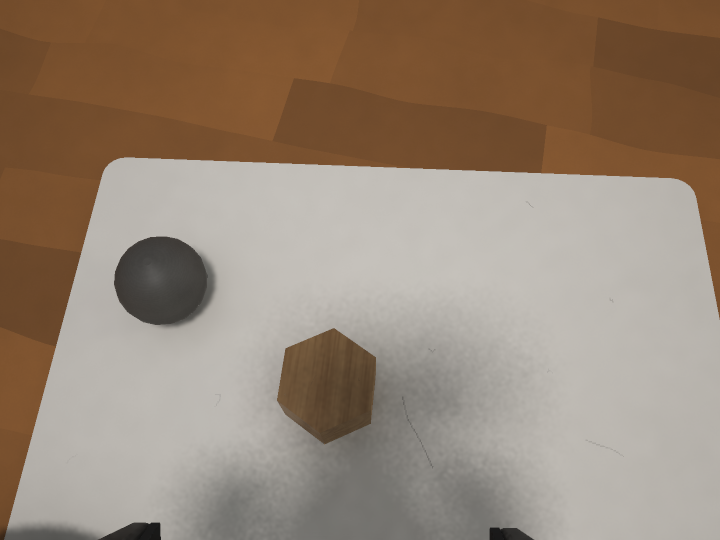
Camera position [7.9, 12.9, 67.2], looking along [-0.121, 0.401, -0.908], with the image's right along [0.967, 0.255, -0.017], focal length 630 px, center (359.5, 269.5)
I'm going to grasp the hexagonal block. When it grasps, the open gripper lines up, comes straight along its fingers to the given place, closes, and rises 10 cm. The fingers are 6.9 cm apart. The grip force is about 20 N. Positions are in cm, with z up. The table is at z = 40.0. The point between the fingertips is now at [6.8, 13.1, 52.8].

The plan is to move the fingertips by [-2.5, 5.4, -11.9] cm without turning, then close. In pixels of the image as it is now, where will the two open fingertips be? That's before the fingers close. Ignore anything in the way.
[241, 394] and [405, 396]

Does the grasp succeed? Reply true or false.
true

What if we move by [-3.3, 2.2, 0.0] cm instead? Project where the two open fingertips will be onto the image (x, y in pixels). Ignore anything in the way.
[66, 392] and [364, 395]
